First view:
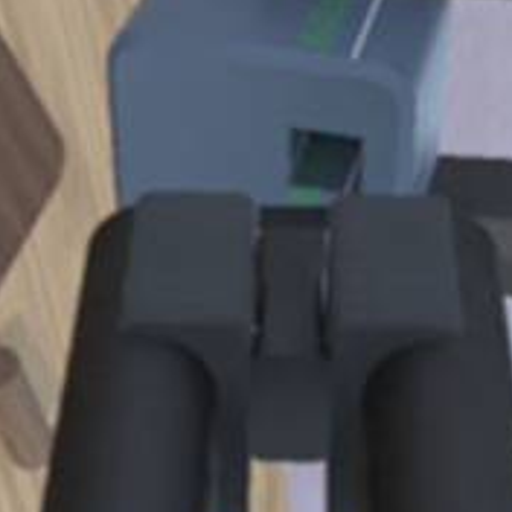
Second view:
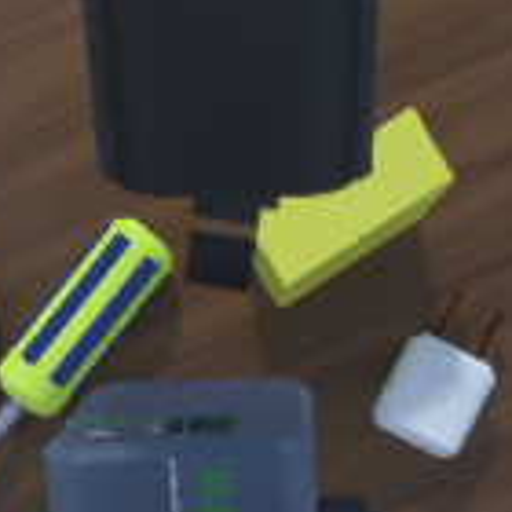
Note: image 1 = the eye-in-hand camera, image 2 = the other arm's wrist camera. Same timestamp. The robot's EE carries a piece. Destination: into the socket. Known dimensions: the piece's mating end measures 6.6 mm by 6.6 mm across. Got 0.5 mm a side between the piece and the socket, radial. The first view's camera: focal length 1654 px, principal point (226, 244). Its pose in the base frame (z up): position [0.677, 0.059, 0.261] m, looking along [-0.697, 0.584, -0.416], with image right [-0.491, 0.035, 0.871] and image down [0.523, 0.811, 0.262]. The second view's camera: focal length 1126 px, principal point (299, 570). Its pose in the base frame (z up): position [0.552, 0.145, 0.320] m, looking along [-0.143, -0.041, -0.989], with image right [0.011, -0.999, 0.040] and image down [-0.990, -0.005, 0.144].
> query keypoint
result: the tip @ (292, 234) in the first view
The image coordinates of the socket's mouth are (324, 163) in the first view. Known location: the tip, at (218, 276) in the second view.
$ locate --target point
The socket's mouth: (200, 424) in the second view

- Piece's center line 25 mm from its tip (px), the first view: (289, 377)
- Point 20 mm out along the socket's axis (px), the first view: (275, 286)
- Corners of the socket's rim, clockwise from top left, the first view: (289, 127), (361, 138), (359, 197), (288, 186)
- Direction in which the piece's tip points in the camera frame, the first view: [0.05, -0.47, 0.88]
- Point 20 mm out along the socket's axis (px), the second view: (188, 231)
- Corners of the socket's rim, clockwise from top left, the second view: (170, 416), (237, 414), (233, 432), (162, 434)
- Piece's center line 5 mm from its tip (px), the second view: (224, 228)
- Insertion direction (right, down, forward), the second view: [0.03, 0.93, 0.37]
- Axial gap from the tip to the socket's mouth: 1.55 cm
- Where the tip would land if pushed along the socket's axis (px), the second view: (226, 424)
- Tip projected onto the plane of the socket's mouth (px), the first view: (330, 141)
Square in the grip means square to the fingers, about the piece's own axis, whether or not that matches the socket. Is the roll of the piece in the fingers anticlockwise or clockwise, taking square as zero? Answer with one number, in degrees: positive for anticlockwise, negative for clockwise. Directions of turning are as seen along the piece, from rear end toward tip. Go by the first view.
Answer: 0
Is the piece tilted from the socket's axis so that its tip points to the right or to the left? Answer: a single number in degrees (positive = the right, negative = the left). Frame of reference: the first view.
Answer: -9
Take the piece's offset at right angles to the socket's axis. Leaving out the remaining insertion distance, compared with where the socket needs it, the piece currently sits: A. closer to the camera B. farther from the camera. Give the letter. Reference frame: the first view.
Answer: A
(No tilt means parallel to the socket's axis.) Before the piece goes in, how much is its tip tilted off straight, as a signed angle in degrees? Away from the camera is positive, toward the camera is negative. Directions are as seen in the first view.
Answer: +15°
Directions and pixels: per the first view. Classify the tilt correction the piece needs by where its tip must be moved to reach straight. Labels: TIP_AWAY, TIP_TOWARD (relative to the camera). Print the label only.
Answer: TIP_TOWARD
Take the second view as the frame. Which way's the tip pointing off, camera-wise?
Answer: Away from the camera.
